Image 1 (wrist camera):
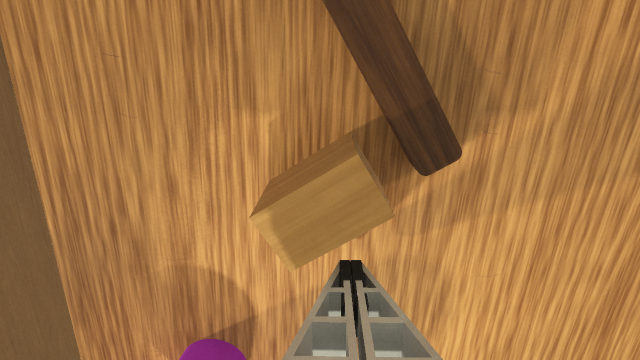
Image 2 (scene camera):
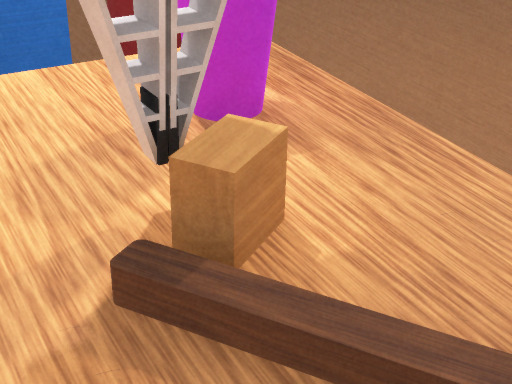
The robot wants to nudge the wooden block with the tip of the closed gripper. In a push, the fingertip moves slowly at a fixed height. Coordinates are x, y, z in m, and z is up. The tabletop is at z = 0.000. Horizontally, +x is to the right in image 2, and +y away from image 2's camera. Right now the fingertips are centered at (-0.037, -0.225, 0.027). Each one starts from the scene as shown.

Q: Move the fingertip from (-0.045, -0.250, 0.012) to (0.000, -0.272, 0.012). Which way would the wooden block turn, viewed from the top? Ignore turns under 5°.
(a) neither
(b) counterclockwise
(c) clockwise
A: b

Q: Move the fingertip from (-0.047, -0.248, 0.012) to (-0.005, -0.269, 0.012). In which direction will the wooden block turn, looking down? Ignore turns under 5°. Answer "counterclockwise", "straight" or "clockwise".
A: counterclockwise

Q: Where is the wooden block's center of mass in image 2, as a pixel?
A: (230, 190)
